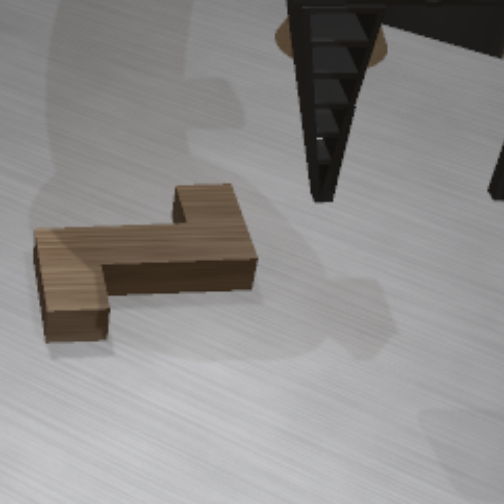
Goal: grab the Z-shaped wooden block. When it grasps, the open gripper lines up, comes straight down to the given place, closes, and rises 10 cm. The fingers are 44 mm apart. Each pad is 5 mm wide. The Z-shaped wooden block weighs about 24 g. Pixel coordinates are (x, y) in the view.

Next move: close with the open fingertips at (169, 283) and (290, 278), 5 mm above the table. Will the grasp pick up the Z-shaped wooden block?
No
